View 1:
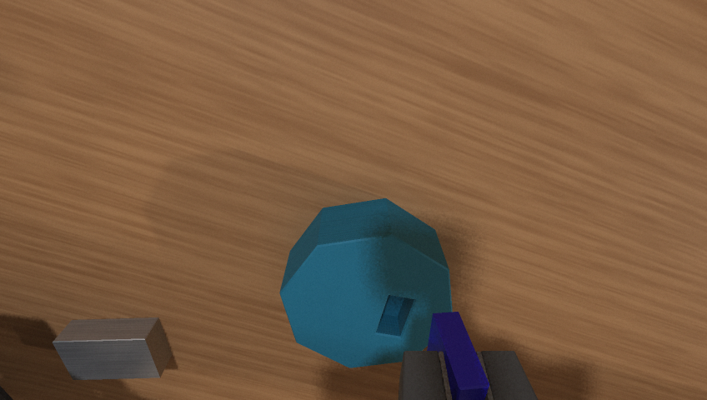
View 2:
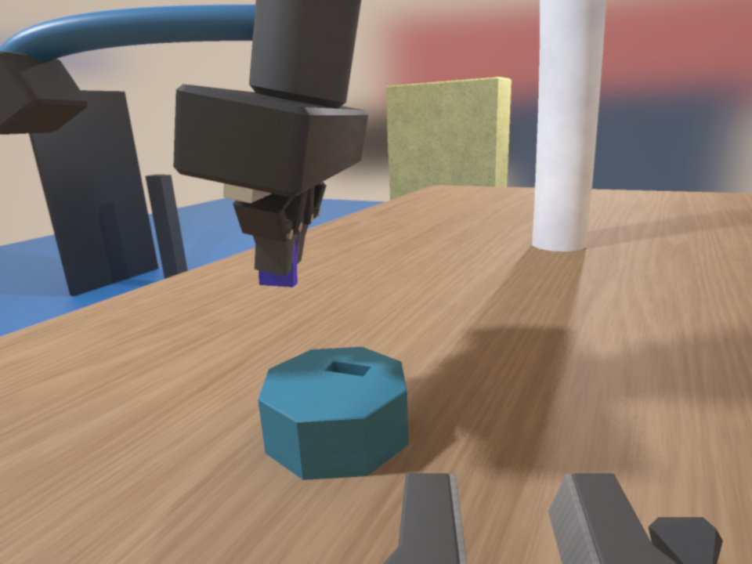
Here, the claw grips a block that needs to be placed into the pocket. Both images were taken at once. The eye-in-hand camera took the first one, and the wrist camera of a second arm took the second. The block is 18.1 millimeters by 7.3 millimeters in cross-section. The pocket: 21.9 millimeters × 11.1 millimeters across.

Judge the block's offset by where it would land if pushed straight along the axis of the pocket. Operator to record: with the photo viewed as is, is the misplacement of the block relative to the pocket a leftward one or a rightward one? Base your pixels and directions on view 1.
Rightward
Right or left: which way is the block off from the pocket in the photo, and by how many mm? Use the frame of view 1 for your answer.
Right, 15 mm
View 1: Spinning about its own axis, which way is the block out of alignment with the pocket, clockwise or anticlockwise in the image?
It's out anticlockwise.
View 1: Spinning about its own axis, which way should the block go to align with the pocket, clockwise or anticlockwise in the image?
It should go clockwise.
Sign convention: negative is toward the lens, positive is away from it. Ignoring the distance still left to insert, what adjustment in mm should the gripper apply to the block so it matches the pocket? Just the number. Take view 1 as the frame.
33
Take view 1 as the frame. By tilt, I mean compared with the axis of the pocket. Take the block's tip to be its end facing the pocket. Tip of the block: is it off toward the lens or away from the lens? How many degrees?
Toward the lens, 5°
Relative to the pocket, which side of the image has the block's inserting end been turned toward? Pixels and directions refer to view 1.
Left
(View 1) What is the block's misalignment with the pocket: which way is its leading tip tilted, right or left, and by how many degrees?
Left, 5 degrees
